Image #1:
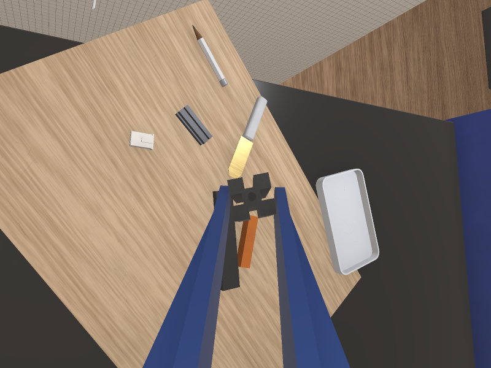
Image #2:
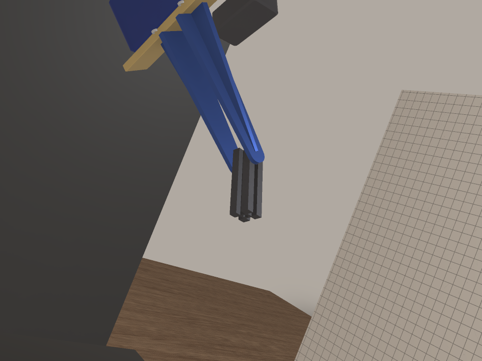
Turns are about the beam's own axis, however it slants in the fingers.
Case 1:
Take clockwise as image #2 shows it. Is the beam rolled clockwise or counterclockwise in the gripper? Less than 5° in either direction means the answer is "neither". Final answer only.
Clockwise
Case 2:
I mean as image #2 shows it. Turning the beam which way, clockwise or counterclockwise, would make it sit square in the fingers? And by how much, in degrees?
Counterclockwise, 12.6°
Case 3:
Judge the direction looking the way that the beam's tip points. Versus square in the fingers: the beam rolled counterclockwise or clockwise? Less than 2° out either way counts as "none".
Counterclockwise
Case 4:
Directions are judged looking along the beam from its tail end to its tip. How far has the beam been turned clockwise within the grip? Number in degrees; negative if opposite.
-12.6
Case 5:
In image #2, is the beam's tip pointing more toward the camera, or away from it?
Toward
